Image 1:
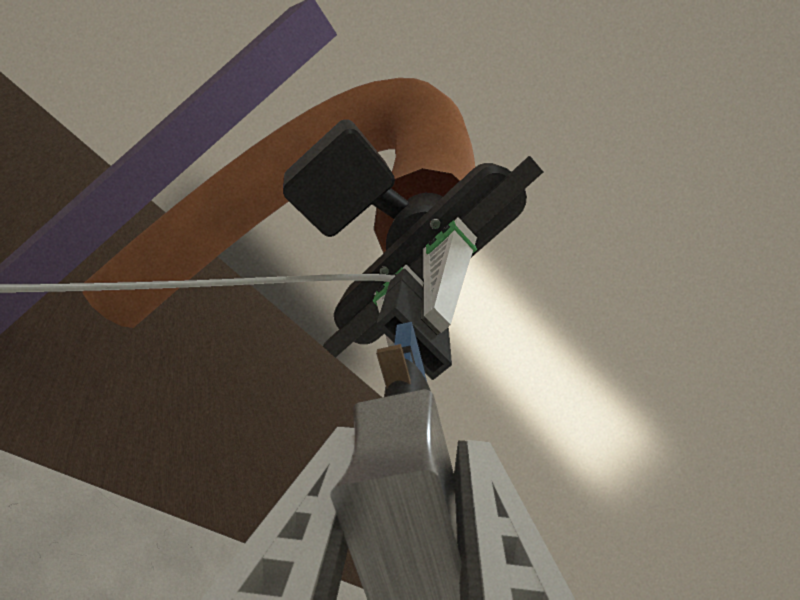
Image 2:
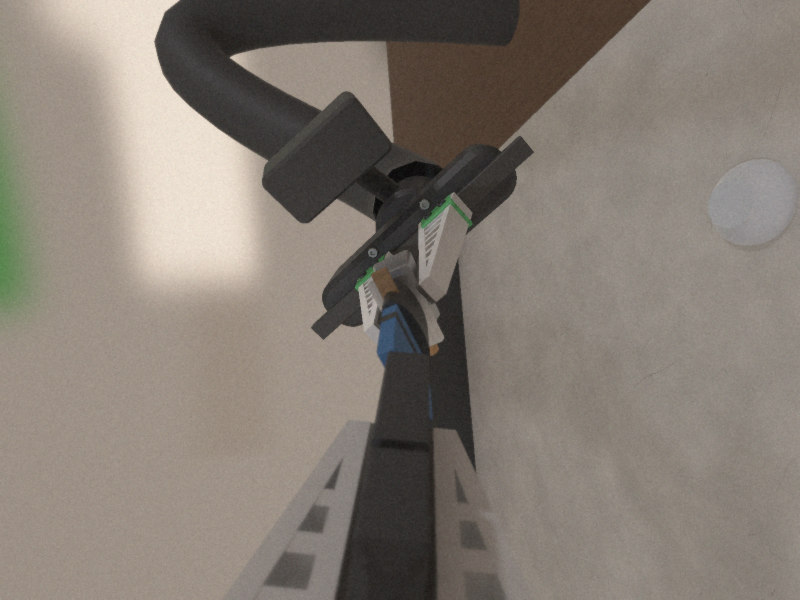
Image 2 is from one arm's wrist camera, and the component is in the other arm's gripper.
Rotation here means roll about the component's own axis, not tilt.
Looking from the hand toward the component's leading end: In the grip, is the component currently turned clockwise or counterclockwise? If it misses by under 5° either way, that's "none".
counterclockwise
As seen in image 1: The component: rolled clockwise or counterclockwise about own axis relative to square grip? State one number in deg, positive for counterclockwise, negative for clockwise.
17.8
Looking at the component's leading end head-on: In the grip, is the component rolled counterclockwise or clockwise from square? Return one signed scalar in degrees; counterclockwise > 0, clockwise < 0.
-17.8
